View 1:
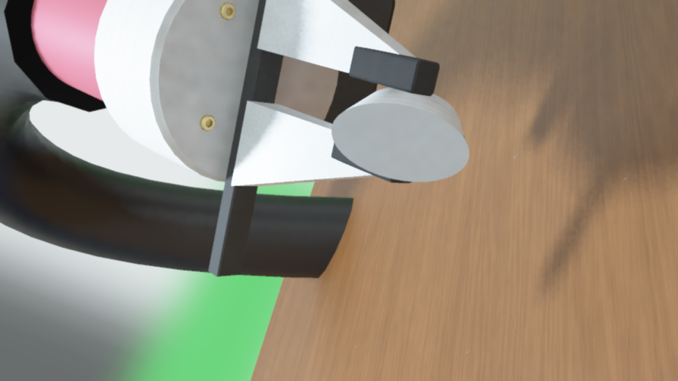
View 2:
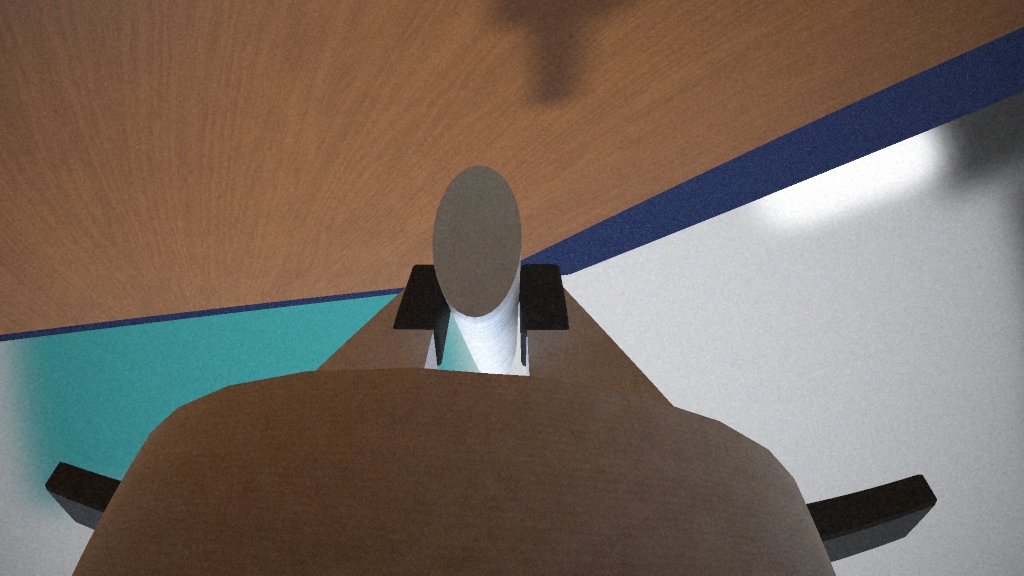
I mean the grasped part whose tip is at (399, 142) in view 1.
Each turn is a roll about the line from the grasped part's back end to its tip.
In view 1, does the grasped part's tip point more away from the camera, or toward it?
Toward
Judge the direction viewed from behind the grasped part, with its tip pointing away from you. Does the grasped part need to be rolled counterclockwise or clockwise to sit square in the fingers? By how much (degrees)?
0°
